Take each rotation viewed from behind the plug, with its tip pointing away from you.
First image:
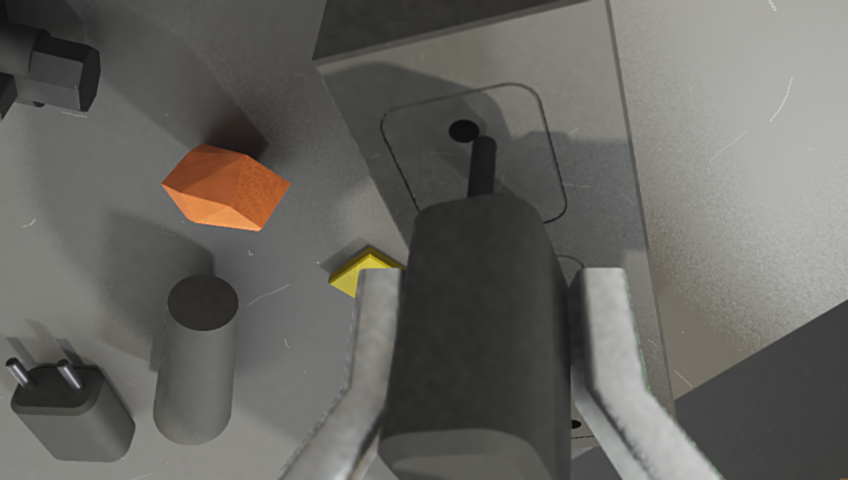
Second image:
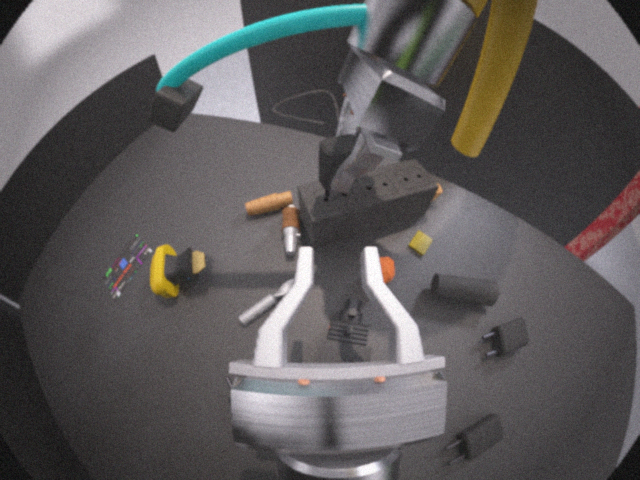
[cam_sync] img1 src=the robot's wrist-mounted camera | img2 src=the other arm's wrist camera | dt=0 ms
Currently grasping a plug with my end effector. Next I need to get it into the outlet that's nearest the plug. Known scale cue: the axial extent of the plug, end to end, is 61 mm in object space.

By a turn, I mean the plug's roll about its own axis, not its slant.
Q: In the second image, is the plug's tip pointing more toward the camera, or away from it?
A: Away

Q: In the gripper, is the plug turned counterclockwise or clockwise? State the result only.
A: Counterclockwise

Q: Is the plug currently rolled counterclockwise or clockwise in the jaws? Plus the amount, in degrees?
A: Counterclockwise, 20.8°
